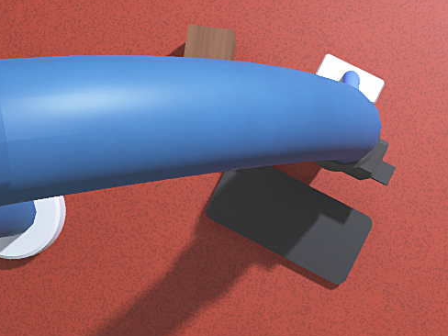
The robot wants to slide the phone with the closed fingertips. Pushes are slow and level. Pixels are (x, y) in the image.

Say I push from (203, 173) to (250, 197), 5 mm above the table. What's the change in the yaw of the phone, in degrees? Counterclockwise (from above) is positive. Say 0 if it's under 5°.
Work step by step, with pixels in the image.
In the image, it goes mostly right.
The center of mass is at (288, 217).
The push's line passes through the center of mass.
Pushing right, through the center of mass, slides it with almost no turn.
Answer: 0
